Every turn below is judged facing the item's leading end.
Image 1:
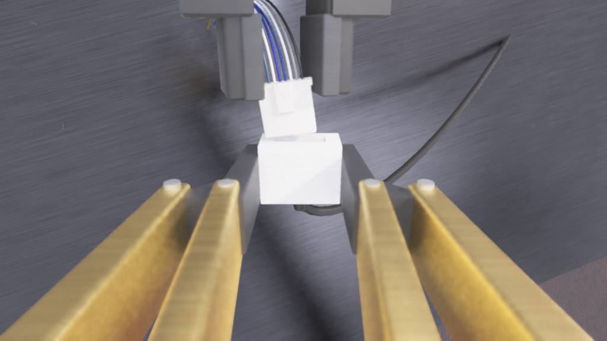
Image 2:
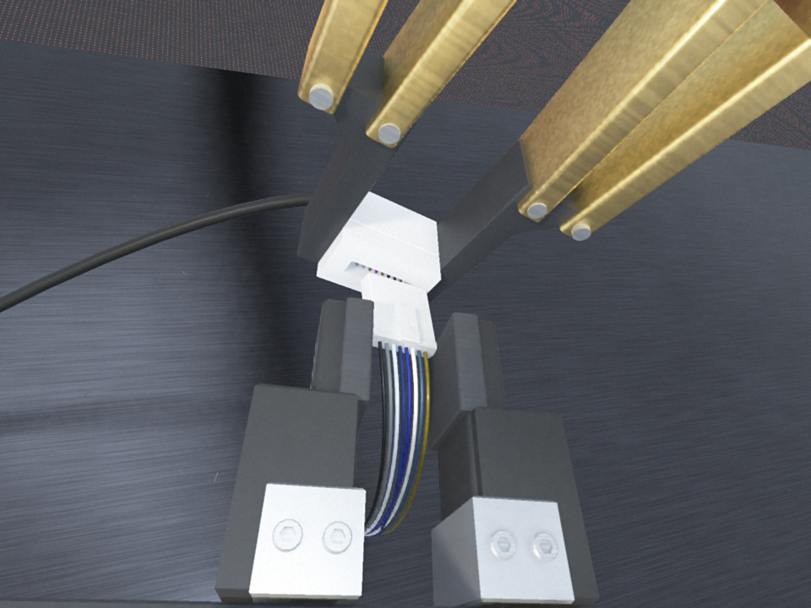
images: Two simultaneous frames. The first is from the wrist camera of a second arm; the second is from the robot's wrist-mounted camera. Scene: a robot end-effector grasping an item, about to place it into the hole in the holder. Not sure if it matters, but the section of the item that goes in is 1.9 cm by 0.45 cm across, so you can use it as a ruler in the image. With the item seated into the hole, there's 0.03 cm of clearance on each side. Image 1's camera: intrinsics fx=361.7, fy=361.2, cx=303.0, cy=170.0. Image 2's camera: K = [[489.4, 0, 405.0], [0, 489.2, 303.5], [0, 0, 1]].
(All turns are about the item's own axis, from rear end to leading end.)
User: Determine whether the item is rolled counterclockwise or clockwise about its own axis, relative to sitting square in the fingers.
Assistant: Counterclockwise
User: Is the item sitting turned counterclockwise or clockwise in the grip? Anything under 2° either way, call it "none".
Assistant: Counterclockwise
